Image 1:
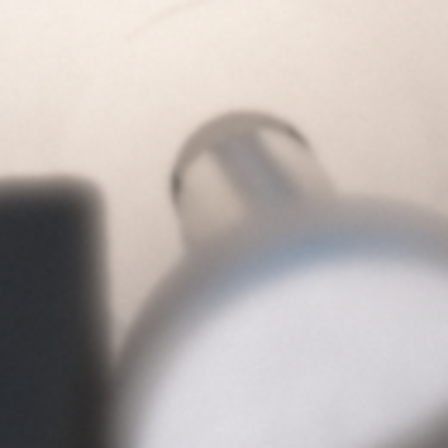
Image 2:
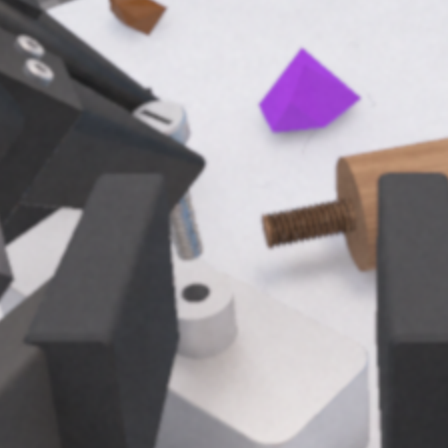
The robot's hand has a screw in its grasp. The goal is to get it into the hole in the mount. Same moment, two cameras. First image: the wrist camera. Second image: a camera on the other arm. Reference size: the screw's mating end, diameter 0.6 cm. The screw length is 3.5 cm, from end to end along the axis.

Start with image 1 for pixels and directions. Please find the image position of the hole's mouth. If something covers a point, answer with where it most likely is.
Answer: [245, 184]

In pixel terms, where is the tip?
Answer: [254, 205]

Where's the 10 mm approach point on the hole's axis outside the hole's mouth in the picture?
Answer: [253, 205]

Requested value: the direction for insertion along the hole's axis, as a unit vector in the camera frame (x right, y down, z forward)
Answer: [0.04, -0.15, 0.99]

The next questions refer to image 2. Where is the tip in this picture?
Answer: [190, 252]

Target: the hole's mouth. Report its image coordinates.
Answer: [195, 292]

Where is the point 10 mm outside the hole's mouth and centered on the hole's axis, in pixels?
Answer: [190, 257]

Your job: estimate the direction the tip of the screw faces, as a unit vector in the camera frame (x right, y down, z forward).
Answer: [0.09, 0.71, 0.70]

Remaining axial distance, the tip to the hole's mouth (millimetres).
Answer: 11.4 mm

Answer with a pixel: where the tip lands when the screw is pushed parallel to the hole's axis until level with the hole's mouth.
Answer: [196, 292]

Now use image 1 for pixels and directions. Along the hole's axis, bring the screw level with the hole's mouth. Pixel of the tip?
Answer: [245, 181]

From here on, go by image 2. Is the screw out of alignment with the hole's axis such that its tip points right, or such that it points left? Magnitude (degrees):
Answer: right, 5 deg

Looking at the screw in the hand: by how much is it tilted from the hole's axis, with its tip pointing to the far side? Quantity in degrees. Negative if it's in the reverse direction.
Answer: 3

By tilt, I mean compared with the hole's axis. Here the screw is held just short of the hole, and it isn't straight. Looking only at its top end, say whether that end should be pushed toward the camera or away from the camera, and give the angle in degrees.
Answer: Away from the camera, 3°

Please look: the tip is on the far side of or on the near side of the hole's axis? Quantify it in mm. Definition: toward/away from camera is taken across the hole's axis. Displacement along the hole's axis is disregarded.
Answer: 0.0 mm
